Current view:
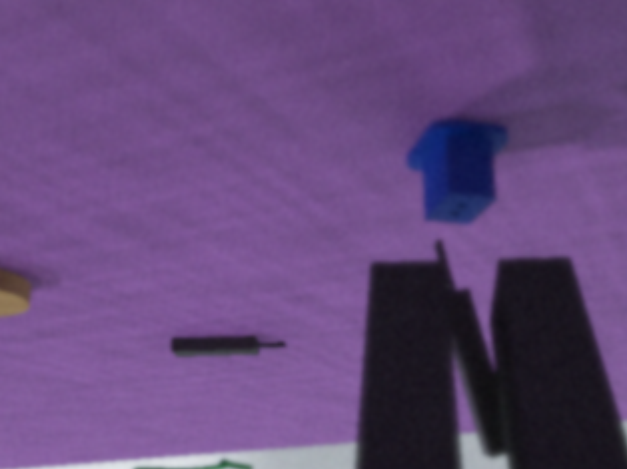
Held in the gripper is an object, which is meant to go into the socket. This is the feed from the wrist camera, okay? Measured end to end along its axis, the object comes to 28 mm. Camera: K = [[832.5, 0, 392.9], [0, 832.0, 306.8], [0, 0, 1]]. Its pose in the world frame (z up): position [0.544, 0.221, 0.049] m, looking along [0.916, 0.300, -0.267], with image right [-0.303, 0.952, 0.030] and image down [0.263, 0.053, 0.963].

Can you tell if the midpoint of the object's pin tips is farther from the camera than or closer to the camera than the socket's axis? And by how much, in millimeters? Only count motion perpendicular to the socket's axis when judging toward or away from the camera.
1.3 mm farther

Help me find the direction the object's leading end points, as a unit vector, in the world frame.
[-0.07, -0.28, -0.96]

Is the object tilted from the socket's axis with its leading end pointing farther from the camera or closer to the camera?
Closer

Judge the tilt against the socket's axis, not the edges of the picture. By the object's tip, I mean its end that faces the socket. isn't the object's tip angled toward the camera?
yes

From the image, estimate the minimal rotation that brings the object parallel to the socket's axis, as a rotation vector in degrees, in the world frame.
[16, -4, 0]

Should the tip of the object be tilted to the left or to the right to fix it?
The tip should be tilted to the right.

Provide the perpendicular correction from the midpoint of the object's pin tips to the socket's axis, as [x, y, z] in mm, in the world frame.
[-2.4, 2.3, 0.0]

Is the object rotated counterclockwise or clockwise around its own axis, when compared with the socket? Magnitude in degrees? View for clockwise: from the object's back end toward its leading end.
Can't tell exactly from this view: probably between 13 deg counterclockwise and 49 deg counterclockwise. I'd look again from closer, or from another side.

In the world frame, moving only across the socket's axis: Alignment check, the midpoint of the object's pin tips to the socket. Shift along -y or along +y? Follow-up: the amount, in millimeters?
2.3 mm +y

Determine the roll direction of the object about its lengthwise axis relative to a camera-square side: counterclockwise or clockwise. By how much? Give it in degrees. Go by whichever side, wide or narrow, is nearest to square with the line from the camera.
Hard to tell from this view: somewhere between 21 deg clockwise and 15 deg counterclockwise. A closer look or another angle would help.

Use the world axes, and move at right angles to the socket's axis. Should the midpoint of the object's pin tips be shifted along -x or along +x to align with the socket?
-x

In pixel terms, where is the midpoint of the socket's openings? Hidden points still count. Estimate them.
(459, 210)

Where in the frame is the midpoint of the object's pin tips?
(437, 242)

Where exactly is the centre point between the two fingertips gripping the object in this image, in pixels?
(467, 293)

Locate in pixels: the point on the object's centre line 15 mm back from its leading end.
(471, 356)

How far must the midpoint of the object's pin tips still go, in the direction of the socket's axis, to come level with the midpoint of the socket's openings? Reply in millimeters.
3.6 mm

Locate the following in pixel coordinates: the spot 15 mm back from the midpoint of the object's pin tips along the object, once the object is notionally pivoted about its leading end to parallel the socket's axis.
(443, 358)

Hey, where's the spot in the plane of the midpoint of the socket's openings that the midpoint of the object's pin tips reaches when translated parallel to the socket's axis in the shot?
(436, 215)
